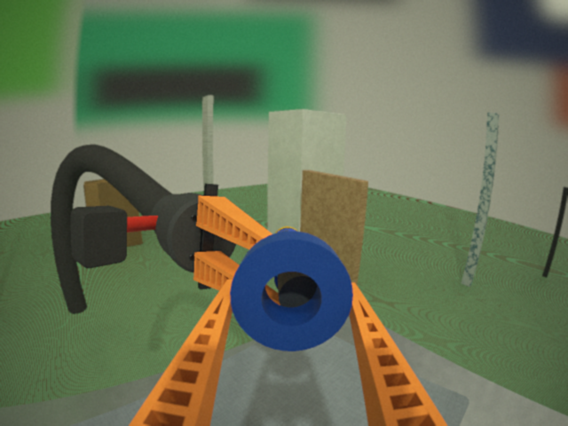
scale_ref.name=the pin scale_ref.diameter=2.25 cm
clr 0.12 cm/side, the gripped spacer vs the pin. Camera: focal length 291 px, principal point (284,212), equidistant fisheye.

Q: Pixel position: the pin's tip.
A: (301,297)

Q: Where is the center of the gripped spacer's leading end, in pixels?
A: (291,283)

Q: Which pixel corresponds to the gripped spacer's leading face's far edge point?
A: (301,329)

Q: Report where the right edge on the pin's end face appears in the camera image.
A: (323,292)

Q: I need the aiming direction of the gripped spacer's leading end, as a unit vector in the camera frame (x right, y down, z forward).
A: [0.01, -0.11, 0.99]

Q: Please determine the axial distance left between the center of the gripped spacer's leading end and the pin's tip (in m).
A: 0.0022 m

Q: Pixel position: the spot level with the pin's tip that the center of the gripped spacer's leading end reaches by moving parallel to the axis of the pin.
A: (290,282)

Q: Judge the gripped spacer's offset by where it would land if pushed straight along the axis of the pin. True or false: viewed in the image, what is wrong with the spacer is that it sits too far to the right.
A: False

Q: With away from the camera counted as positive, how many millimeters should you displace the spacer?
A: 9.1 mm

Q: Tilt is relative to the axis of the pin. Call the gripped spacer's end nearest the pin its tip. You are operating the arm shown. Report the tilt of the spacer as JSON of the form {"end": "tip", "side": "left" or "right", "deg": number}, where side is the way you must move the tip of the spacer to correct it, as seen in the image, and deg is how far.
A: {"end": "tip", "side": "left", "deg": 3}

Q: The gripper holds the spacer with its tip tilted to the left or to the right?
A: The tip is tilted to the right.
